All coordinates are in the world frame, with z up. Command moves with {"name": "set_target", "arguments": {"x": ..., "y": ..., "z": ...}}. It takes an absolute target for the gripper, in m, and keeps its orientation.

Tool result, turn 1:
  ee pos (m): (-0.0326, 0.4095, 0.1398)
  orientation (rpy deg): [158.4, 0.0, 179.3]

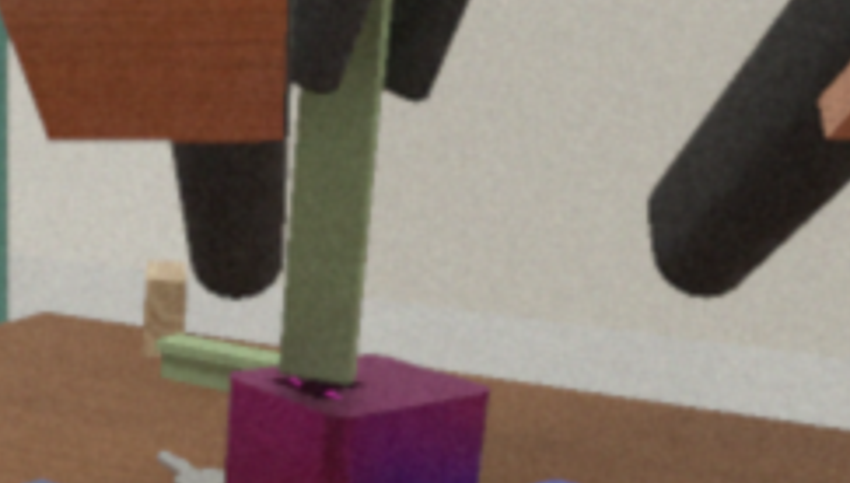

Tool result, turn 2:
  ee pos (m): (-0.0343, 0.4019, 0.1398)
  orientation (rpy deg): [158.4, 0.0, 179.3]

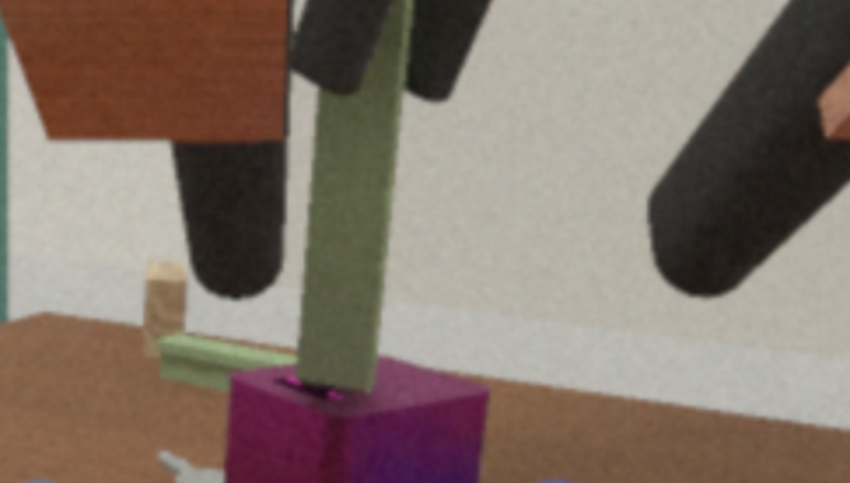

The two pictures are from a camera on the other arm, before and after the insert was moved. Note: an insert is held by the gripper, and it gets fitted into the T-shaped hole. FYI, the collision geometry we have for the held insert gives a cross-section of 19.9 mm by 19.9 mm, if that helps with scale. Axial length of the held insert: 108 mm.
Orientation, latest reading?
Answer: [158.4, 0.0, 179.3]
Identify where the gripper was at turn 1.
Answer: (-0.0326, 0.4095, 0.1398)
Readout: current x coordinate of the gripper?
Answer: -0.0343 m
